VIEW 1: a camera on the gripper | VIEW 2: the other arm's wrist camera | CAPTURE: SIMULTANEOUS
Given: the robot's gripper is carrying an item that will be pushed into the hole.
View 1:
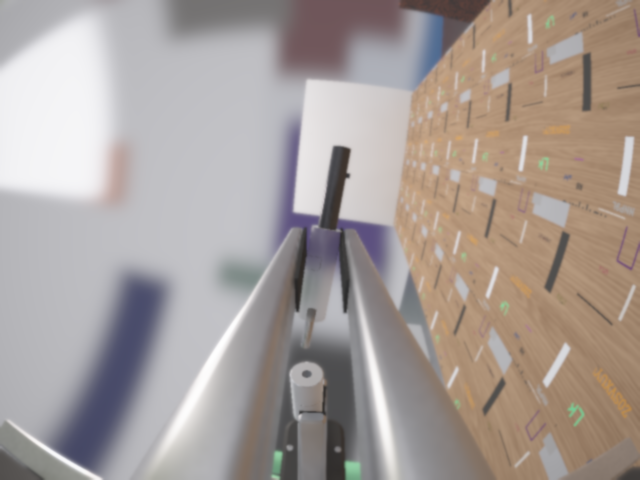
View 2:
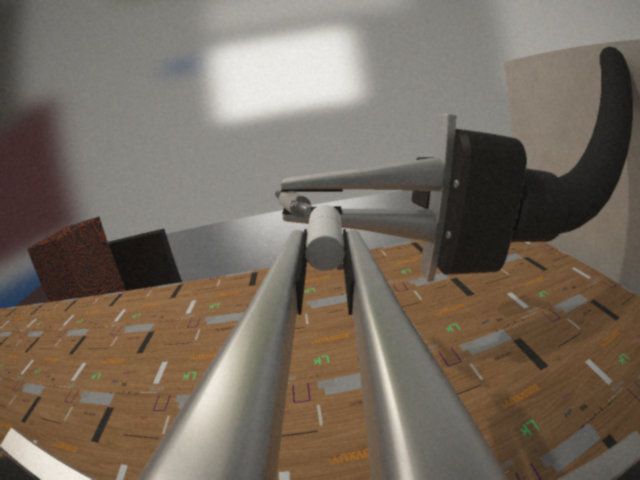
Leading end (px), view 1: (305, 346)
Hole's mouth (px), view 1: (306, 373)
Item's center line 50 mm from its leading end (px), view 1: (326, 234)
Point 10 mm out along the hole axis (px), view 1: (306, 359)
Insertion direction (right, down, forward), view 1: [-0.02, 0.90, 0.44]
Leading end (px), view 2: (307, 211)
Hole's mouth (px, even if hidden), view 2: (325, 219)
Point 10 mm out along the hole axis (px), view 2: (325, 212)
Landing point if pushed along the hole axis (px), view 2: (306, 217)
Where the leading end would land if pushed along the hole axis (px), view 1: (305, 359)
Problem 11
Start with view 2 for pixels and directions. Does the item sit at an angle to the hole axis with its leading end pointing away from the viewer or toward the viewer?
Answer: Toward
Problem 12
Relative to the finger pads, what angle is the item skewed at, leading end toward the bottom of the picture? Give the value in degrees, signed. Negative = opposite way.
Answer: -9
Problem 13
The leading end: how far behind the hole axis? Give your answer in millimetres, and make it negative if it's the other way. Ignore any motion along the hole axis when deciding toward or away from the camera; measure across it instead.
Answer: -0.3
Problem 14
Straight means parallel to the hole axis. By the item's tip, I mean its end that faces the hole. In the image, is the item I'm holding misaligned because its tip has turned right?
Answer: Yes
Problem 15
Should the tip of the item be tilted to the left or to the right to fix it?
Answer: The tip should be tilted to the left.
